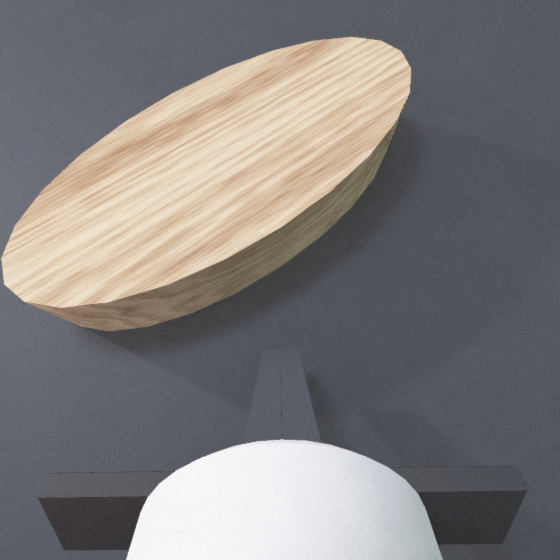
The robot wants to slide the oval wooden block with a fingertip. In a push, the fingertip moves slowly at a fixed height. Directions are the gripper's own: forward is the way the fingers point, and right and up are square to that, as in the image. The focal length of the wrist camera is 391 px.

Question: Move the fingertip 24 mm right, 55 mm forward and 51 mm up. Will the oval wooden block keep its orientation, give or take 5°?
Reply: No.

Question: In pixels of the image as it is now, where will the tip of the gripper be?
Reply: (333, 177)

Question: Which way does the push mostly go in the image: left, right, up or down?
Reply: up

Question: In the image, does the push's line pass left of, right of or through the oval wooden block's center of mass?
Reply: Right of it
